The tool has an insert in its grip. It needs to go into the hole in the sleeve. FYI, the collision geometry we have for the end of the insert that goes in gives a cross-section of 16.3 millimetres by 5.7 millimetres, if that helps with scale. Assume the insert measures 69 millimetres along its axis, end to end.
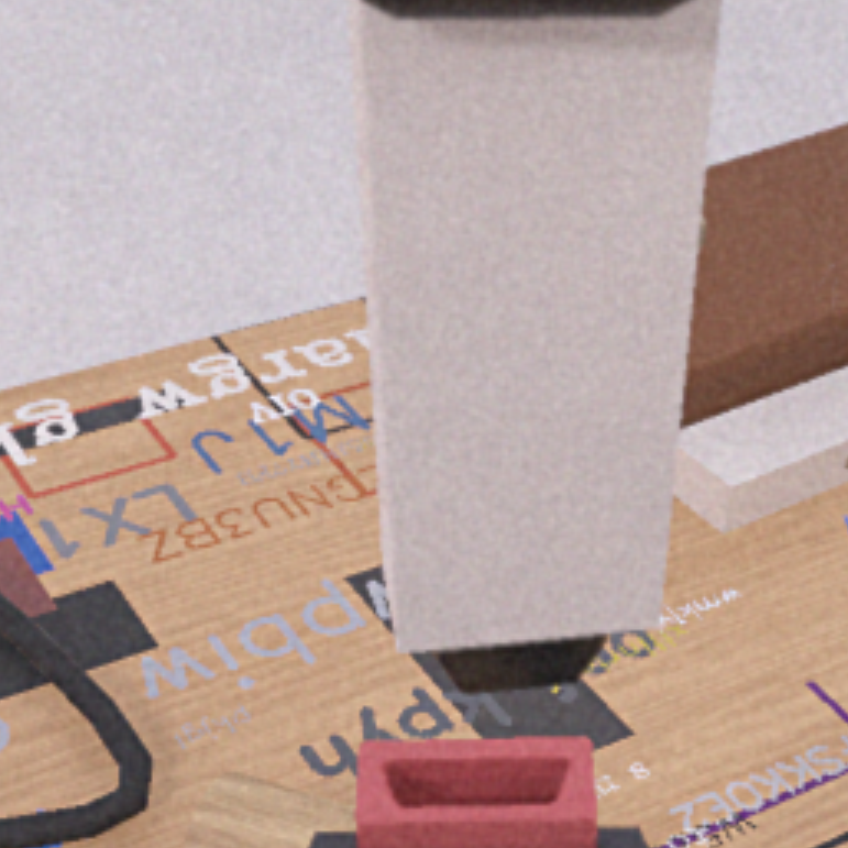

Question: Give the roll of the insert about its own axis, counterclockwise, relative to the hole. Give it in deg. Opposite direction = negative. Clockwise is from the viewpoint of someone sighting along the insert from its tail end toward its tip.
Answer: 7
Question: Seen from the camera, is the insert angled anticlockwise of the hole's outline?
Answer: Yes
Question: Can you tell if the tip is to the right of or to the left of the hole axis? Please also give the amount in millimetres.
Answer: right, 4 mm
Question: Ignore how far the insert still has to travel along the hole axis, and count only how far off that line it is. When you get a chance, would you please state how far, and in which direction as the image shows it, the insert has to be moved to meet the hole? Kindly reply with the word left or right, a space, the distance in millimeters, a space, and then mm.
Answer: left 4 mm
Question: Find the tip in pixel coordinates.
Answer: (517, 673)
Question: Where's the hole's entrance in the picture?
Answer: (475, 779)
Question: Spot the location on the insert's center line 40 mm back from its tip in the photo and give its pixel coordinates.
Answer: (524, 187)
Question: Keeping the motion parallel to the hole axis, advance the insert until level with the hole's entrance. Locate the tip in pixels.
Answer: (516, 771)
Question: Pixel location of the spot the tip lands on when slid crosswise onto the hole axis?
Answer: (474, 680)
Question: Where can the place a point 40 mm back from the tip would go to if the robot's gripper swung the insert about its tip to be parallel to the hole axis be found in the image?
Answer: (521, 191)
